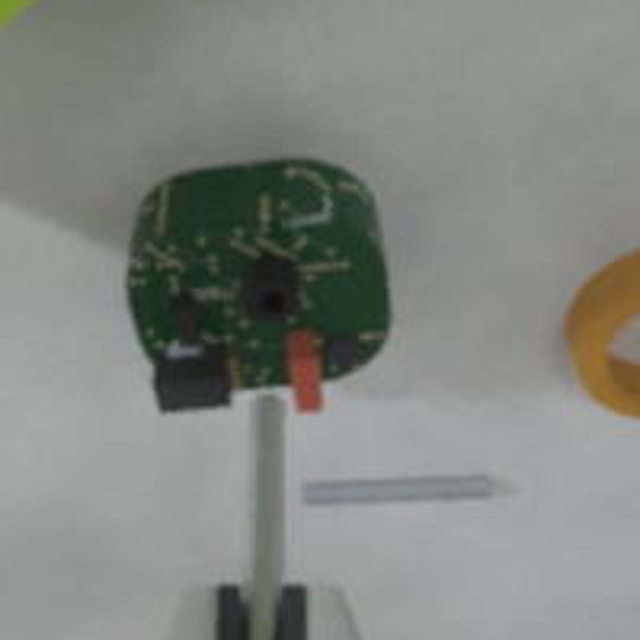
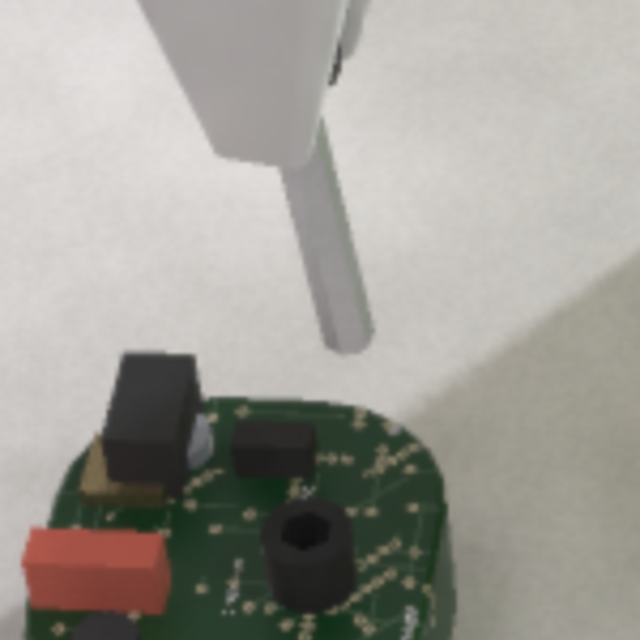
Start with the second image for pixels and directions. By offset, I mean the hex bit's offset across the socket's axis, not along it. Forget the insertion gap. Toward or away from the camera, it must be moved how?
Away from the camera

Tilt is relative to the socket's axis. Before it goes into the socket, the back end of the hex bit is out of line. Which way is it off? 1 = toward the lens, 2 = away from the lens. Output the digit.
2

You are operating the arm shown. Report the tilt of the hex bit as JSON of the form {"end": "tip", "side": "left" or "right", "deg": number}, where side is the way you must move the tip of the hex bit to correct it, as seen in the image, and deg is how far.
{"end": "tip", "side": "left", "deg": 4.9}

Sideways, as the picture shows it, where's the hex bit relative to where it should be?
Too far right

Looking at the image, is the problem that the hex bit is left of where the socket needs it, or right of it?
It's right of it.

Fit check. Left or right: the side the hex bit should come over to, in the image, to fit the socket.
Left
